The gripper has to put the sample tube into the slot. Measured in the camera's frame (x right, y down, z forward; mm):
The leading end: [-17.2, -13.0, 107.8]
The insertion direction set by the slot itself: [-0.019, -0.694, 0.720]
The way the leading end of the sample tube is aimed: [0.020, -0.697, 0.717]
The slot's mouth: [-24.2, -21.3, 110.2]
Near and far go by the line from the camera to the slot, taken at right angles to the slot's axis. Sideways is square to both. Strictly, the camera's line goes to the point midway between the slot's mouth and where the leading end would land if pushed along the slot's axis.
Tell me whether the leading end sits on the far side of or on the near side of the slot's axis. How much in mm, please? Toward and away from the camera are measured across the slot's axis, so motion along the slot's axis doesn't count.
2.1 mm to the far side
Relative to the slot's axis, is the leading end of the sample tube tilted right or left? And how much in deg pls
2° right
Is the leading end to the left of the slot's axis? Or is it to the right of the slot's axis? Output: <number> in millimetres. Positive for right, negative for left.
7.9
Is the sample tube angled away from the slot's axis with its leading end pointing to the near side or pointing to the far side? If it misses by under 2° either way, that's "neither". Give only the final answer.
neither
